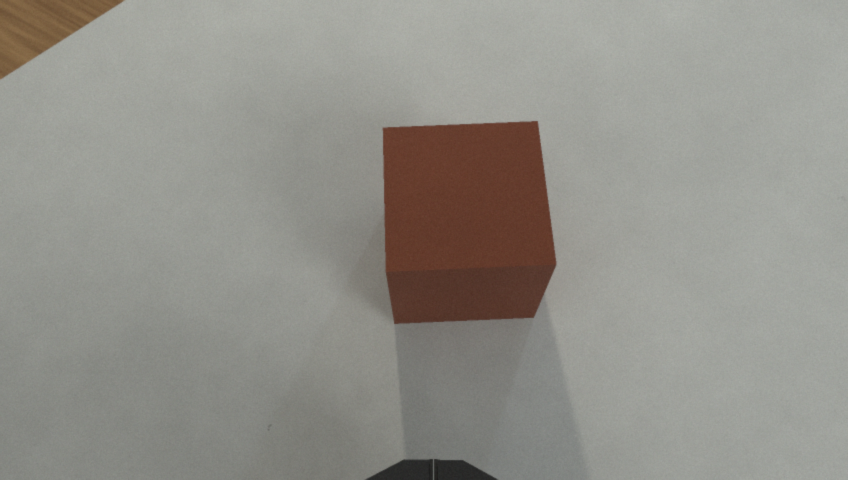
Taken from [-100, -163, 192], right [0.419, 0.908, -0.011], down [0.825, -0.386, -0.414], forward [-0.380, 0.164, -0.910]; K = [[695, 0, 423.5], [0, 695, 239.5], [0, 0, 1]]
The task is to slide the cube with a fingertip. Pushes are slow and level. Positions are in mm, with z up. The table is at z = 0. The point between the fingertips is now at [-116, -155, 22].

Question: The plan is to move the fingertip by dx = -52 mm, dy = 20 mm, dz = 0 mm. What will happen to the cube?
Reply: It slides, and turns clockwise by about 15° (seen from above).

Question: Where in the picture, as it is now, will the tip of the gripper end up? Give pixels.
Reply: [418, 253]

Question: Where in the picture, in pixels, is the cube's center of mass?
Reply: [462, 227]

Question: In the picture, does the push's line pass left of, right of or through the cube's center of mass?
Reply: Left of it
